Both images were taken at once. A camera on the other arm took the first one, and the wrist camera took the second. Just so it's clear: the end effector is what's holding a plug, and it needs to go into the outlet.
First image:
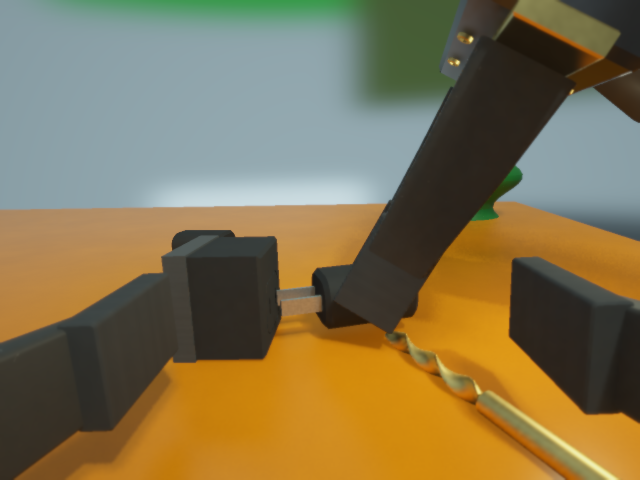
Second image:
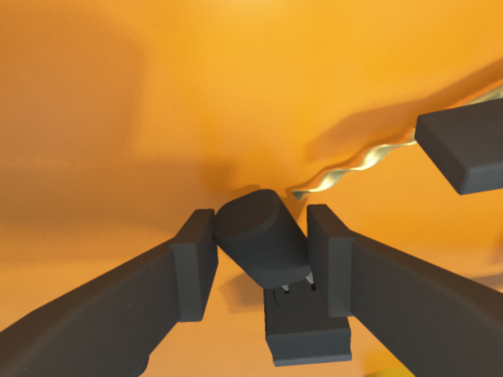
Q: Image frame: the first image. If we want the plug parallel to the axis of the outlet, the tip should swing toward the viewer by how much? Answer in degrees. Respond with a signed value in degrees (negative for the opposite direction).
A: -16
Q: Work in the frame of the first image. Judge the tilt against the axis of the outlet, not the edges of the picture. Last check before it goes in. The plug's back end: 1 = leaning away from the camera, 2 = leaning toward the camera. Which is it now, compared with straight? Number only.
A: 1
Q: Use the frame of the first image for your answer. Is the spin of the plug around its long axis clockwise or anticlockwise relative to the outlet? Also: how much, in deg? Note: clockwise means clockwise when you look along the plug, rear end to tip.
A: 0°
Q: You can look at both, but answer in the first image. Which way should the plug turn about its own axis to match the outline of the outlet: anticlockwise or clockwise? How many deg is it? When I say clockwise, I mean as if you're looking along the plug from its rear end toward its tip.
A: 0°
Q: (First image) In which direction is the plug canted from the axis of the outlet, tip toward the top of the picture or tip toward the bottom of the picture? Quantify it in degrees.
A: down, 6°
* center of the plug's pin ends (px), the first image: (278,302)
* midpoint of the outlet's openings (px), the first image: (272,300)
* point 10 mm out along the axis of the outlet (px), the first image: (297,300)
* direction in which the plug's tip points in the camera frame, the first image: [-0.97, 0.09, -0.24]
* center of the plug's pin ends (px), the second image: (299,281)
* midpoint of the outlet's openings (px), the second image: (299,285)
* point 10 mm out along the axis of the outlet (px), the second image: (297,274)
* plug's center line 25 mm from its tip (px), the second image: (276,254)
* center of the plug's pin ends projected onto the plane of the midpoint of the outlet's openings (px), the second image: (299,283)
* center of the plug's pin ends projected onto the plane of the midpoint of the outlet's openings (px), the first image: (273,303)
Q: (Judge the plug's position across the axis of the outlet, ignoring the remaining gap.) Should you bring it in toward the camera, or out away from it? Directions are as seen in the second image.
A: In toward the camera
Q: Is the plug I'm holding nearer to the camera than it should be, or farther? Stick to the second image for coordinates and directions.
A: It's farther than it should be.
